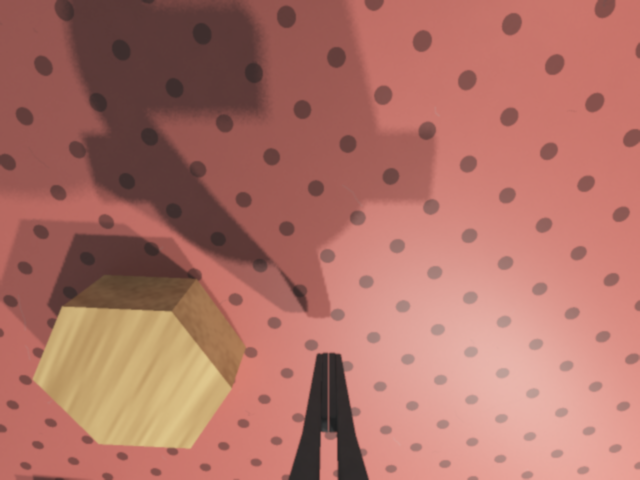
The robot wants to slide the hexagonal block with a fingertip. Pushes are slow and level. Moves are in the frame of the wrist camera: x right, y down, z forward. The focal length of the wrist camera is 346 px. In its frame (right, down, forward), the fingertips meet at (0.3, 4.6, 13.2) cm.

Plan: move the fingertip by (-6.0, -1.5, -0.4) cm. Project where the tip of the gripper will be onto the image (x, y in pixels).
(167, 322)

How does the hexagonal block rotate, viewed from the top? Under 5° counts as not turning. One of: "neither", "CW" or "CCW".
CCW

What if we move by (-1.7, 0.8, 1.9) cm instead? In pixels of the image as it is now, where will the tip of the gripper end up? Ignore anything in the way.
(288, 363)

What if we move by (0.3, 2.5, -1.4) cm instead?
(337, 445)

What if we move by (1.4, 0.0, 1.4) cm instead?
(361, 347)
